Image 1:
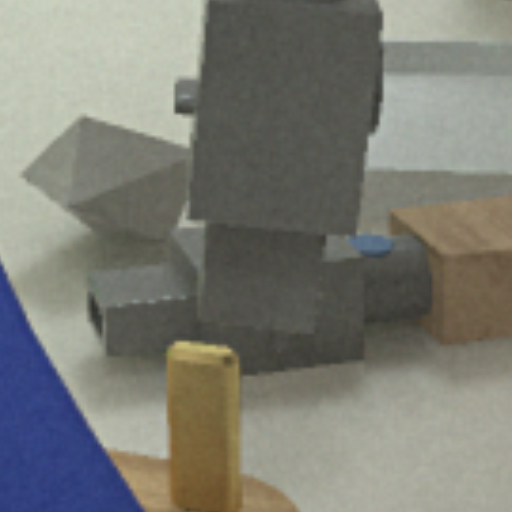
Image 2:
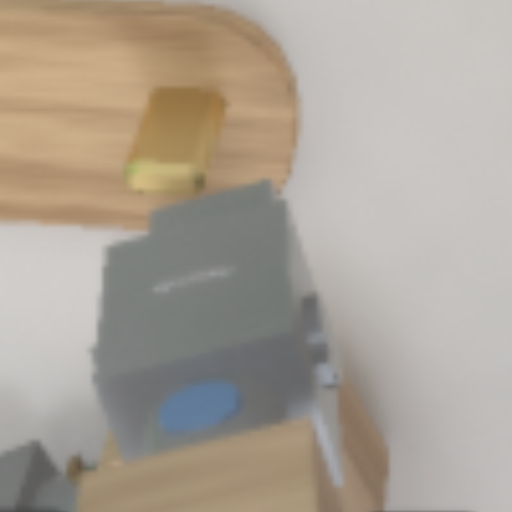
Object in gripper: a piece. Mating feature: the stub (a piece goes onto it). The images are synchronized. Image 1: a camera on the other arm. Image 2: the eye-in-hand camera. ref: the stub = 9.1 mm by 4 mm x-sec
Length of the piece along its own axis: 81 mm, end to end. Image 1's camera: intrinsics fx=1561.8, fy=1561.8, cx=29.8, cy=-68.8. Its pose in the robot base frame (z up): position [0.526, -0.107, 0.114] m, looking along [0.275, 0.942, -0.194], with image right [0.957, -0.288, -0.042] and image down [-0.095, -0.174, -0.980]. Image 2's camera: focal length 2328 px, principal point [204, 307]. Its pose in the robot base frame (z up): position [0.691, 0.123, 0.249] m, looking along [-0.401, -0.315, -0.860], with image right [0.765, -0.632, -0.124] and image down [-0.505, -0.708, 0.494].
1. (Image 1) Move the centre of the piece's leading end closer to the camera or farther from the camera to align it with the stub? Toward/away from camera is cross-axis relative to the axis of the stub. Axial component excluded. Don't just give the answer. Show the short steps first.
Image 1: leading end at [255, 311], stub at [202, 348]
Image 2: leading end at [220, 226], stub at [162, 183]
Let g be the gap along the axis, d the offset away from image 1's camera, and s the offset to the right in image 1
s ≈ 6.4 mm
In image 1 it looks 4.2 mm out along the axis: 0.9 g + 0.44 d - 0.01 s = 4.2
In image 2 it looks 2.5 mm out along the axis: 0.47 g - 0.75 d - 0.47 s = 2.5
Solving: g = 6.4 mm, d = -3.3 mm
Answer: farther
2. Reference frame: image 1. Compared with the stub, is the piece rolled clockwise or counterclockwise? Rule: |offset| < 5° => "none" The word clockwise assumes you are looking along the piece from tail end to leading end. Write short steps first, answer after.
Across its leading end, its midline runs from [198, 305] to [313, 318]
Matched to the stub, that would run from [200, 298] to [311, 325]
So it's rolled about 17° counterclockwise
Answer: counterclockwise
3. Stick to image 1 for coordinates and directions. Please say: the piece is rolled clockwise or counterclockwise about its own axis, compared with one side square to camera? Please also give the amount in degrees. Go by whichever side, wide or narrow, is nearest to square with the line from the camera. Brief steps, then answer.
Across its leading end, its midline runs from [198, 305] to [313, 318]
Square to the camera, that would run from [198, 303] to [313, 320]
So it's rolled about 5° counterclockwise
Answer: counterclockwise, 5°
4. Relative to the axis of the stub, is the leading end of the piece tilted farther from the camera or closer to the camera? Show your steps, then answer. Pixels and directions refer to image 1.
If it were straight, the piece would be seen about 65° from end-on
It's seen about 63° from end-on
Its tail end leans 65 - 63 = 2° closer to the camera, so its leading end points farther from the camera
Answer: farther
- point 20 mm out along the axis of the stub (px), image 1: [199, 191]
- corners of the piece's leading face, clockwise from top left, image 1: [198, 289], [310, 301], [315, 335], [198, 322]
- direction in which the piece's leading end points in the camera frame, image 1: [-0.06, 0.97, 0.24]
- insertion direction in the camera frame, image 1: [0.04, 0.98, 0.19]
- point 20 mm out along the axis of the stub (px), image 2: [134, 272]
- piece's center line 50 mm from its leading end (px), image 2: [219, 497]
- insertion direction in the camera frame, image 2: [0.12, -0.49, 0.86]
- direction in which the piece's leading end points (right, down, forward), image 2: [0.01, -0.50, 0.87]
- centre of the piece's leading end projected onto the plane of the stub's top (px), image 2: [227, 199]
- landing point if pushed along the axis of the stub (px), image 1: [256, 361]
